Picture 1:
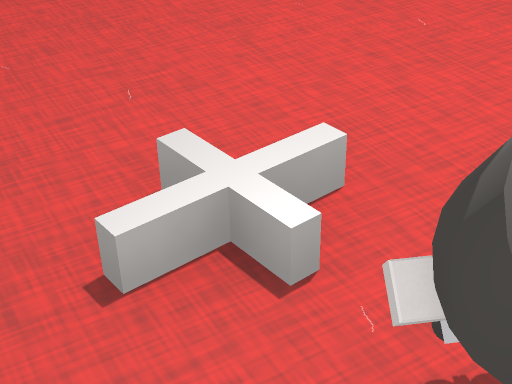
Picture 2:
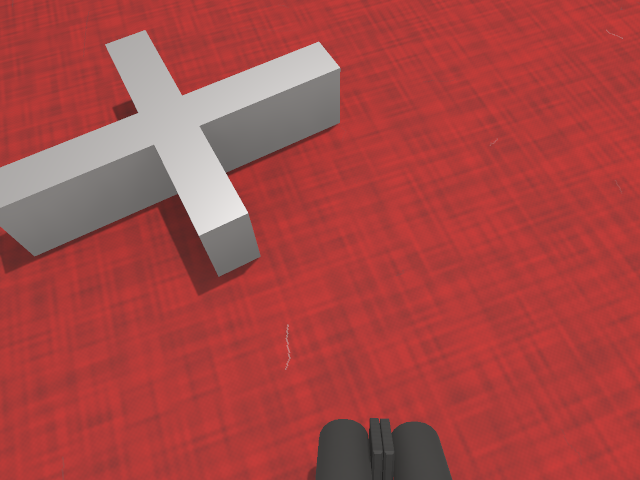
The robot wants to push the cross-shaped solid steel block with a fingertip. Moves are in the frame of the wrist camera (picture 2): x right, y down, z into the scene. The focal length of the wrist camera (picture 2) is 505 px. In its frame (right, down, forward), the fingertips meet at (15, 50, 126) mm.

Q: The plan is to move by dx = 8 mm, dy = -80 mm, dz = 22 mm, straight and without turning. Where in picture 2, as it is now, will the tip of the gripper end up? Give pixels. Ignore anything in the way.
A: (396, 137)

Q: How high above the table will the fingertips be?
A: 40 mm

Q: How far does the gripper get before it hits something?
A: All the way

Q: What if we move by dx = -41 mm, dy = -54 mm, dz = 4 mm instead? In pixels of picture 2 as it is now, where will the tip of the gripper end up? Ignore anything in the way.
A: (218, 222)

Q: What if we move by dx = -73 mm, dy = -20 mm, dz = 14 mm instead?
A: (111, 345)

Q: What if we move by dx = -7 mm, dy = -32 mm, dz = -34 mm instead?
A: (364, 337)

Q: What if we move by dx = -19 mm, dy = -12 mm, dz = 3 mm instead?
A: (301, 386)
